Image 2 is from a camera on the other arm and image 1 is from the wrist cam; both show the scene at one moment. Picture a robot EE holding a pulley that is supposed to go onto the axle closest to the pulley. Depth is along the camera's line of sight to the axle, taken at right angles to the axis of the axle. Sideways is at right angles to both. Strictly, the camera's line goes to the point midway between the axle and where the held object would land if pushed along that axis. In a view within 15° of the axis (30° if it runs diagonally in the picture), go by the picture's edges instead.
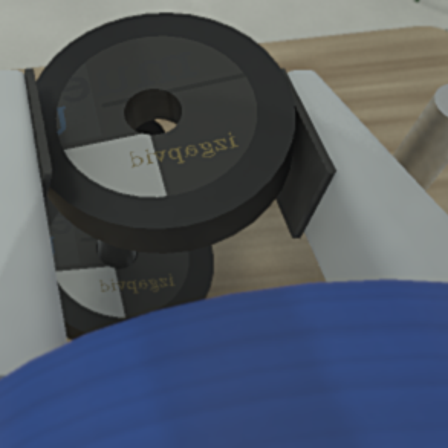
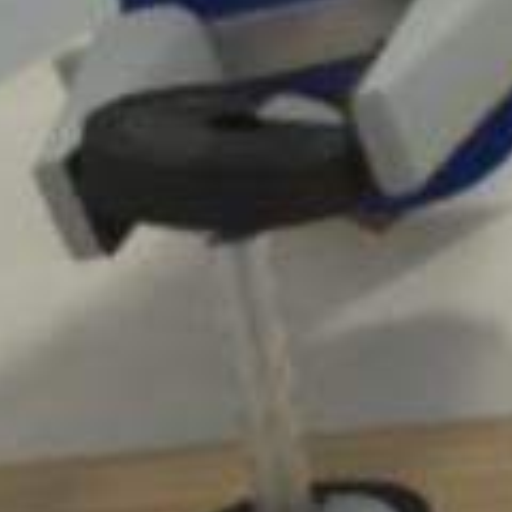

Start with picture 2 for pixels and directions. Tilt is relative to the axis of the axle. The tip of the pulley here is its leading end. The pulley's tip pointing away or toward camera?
away

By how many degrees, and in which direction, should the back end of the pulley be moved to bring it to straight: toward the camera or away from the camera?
6.5°, away from the camera

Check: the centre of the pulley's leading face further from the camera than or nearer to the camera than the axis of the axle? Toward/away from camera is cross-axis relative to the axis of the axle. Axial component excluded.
further

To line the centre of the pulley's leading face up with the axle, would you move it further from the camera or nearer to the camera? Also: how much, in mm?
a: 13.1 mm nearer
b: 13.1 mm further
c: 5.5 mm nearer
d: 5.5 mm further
c

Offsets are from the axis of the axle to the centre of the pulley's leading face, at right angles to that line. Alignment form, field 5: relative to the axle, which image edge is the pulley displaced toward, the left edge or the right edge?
Right edge

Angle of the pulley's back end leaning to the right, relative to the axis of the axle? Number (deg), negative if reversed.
+9.9

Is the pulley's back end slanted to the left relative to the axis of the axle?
no

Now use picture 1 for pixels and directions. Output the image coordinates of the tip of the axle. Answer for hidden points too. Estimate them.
[142, 135]

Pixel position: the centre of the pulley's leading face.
[157, 141]

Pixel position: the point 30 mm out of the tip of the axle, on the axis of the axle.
[164, 34]

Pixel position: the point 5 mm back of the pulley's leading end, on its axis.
[155, 126]

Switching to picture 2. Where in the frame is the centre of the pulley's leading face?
[235, 183]

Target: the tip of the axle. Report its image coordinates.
[234, 236]

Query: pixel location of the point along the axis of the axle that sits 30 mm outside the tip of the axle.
[198, 40]

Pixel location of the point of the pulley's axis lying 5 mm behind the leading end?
[235, 151]

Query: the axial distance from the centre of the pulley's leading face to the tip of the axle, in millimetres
6.7

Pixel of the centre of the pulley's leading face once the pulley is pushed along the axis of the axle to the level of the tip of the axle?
[243, 224]

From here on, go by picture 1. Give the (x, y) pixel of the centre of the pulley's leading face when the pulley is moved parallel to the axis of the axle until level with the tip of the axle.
[152, 161]

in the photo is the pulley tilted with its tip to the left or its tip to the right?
right

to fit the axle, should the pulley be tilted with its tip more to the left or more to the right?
left
